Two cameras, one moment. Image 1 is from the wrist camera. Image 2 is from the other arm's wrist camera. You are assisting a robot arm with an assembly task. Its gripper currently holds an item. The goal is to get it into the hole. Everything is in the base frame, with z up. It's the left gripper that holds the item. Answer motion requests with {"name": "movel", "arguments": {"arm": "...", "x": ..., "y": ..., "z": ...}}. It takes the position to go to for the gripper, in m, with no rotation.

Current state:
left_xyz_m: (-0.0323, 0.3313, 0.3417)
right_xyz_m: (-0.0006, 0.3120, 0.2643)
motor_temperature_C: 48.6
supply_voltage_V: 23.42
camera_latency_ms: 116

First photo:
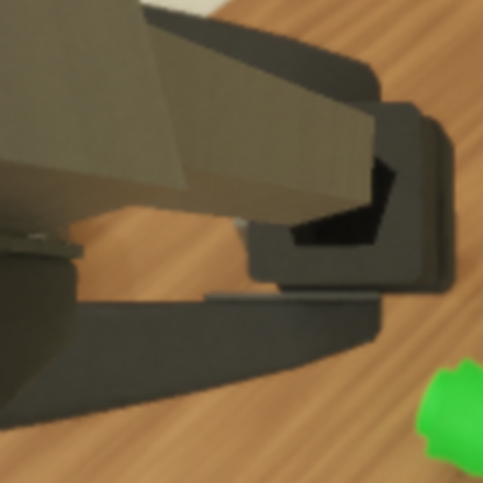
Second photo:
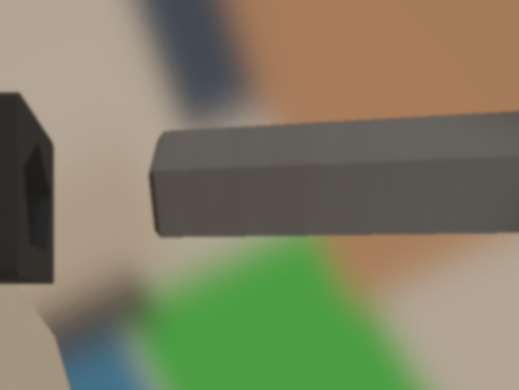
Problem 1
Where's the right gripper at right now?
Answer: (-0.0006, 0.3120, 0.2643)
